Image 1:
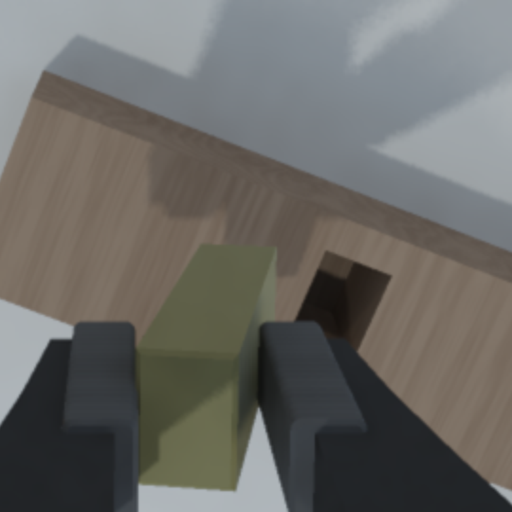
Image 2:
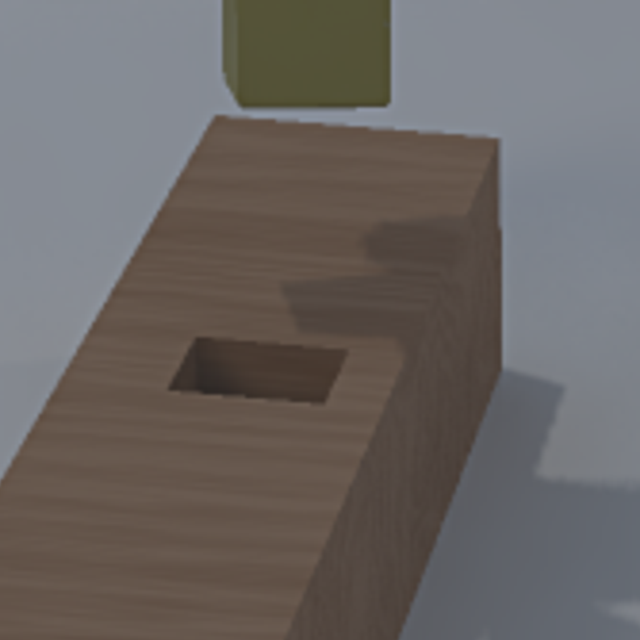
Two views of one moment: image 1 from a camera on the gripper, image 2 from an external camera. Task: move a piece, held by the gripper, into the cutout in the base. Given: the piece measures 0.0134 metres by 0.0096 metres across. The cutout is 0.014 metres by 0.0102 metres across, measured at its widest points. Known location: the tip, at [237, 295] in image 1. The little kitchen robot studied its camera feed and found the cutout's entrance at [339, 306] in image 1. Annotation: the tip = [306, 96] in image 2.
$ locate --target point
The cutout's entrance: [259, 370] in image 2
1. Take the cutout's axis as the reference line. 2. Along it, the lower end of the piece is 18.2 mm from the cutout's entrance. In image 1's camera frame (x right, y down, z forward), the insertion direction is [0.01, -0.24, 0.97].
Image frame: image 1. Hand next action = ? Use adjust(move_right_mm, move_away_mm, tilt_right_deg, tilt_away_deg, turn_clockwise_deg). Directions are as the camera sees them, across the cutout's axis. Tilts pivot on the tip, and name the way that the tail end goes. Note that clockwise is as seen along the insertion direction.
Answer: adjust(12.4, 12.1, 8, 7, 21)
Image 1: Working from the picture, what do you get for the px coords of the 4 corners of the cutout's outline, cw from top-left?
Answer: [325, 250], [392, 275], [352, 362], [286, 337]
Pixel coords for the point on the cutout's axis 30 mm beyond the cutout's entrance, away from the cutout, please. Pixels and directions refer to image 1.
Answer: [373, 384]
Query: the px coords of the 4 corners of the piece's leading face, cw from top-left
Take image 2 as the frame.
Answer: [229, 85], [367, 83], [383, 107], [242, 109]
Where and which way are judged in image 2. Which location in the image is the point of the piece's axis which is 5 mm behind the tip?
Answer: [306, 39]
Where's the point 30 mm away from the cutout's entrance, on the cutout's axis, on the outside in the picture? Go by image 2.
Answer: [240, 47]
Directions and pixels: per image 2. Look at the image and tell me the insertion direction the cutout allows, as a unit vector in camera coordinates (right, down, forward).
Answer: [-0.03, 0.80, 0.60]
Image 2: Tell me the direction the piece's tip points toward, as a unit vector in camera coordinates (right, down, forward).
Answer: [-0.05, 0.89, 0.45]
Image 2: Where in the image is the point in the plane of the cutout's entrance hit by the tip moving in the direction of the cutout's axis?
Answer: [315, 282]
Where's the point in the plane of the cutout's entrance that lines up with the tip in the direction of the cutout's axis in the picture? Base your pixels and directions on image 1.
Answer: [229, 256]
